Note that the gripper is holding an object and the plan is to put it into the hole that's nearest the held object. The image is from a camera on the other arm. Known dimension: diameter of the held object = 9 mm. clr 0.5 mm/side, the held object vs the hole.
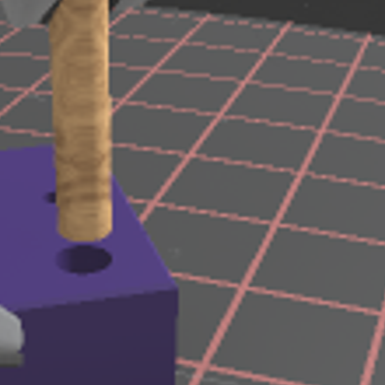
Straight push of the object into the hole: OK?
Yes. It's lined up and straight, so slide it straight in.
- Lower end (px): (84,228)
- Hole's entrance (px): (83,259)
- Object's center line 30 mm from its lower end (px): (79,59)
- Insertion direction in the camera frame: [0.00, 0.82, 0.57]
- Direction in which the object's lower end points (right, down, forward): [0.01, 0.82, 0.57]
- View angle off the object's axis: 61.5°
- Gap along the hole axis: 5.9 mm
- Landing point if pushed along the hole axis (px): (85,259)
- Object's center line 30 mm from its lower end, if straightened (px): (81,59)
